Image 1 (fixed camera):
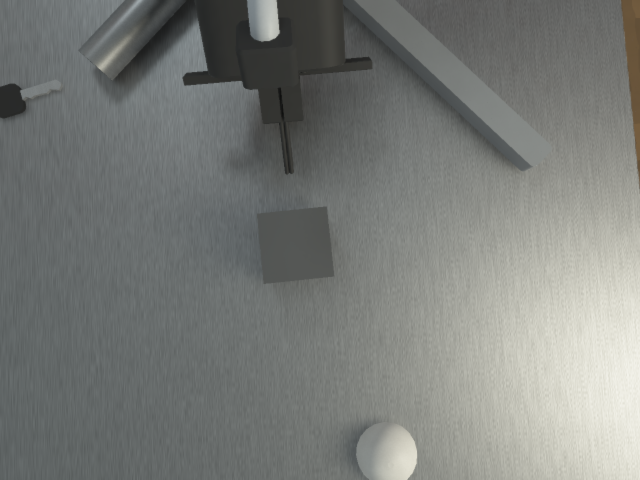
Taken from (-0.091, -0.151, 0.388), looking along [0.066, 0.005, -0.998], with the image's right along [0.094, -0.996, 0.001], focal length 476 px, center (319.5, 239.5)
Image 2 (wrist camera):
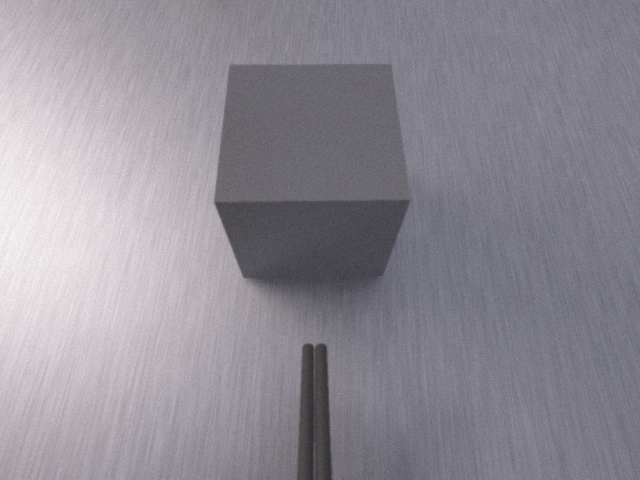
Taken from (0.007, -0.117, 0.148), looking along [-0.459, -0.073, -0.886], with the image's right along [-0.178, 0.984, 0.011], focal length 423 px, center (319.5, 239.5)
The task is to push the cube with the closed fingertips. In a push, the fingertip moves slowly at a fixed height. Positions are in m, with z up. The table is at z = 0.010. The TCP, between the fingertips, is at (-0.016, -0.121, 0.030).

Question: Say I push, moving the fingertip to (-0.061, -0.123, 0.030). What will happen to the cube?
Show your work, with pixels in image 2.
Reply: The push goes from (314, 365) to (334, 223).
In image 2, it goes mostly up.
The center of mass is at (312, 178). Projected to the push's height, it's at (312, 186).
The push's line passes right of the center of mass.
Pushing up, right of the center of mass, turns it counterclockwise.
Answer: It slides, and turns counterclockwise by about 10° (seen from above).

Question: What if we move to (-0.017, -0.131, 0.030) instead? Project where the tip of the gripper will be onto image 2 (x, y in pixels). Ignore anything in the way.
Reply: (279, 354)
